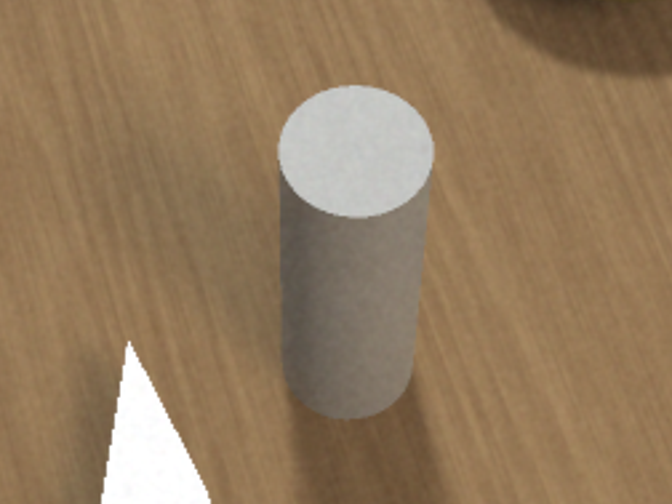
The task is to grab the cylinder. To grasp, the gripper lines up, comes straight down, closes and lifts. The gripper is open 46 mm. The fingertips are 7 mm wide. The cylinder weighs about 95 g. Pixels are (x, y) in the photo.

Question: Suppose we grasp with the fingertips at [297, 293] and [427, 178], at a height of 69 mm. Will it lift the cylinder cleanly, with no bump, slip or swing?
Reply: Yes
